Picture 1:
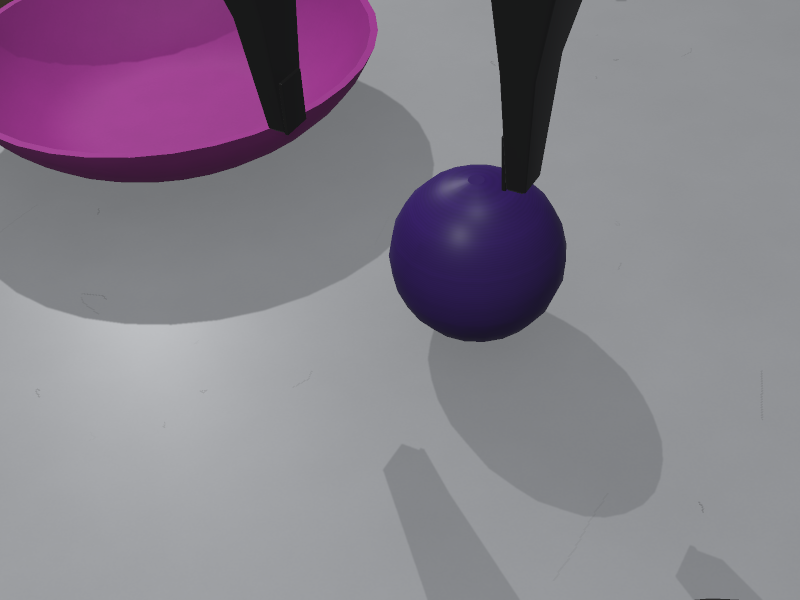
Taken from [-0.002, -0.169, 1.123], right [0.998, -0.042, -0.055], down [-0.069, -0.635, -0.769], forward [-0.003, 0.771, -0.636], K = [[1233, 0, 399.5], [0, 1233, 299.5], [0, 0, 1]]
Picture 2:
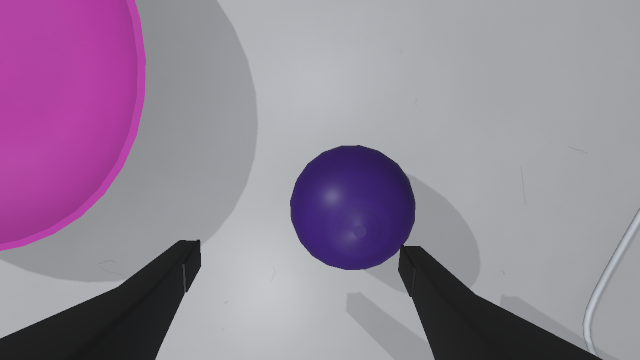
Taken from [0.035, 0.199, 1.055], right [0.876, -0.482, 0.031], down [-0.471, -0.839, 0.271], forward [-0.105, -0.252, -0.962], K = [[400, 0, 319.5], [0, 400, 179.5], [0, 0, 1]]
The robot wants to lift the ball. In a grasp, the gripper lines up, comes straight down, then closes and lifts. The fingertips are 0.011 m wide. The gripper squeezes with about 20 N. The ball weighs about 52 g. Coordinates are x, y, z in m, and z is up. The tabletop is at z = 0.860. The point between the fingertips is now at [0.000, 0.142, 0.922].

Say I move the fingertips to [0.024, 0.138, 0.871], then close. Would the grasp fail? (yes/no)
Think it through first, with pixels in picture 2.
Open fingertips: [274, 189] and [423, 194]
Their height above the table: 0.011 m
Way in: clear.
The fingers overlap it by 0.044 m from their tips.
Width at the pads: 0.054 m
Once gripped, the pads press on it head-on.
Weight: about 52 g
Center of mass: [352, 207], 0.002 m horizontally from the middle of where it's gripped
The pads can hold that.
Answer: no
